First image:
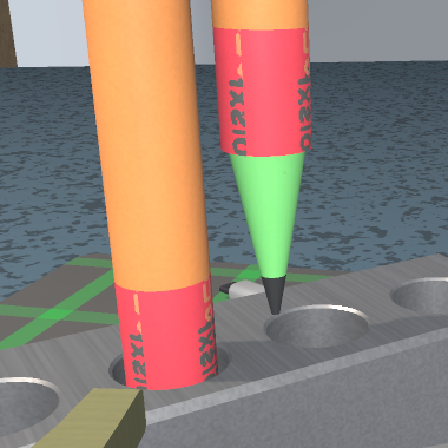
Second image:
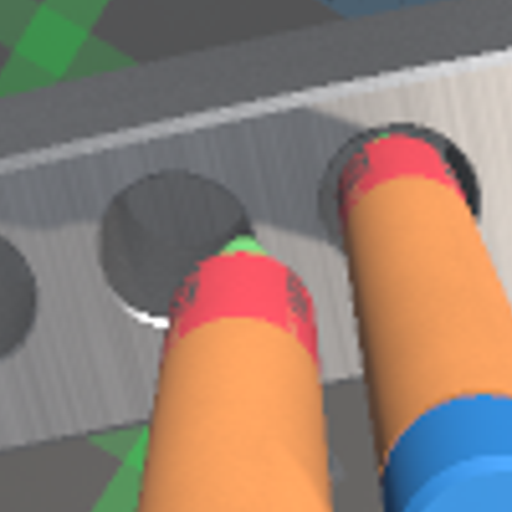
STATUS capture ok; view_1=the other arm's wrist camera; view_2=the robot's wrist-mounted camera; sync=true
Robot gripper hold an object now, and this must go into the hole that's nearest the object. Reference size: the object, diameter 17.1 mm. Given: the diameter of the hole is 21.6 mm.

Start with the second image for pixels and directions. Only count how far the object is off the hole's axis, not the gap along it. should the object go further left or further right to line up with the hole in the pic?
further left
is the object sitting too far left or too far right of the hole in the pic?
too far right
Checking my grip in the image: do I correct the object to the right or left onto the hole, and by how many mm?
Left, 9.2 mm
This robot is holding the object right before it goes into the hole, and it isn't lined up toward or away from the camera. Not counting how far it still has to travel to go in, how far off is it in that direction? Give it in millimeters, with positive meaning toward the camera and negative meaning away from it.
+4.7 mm
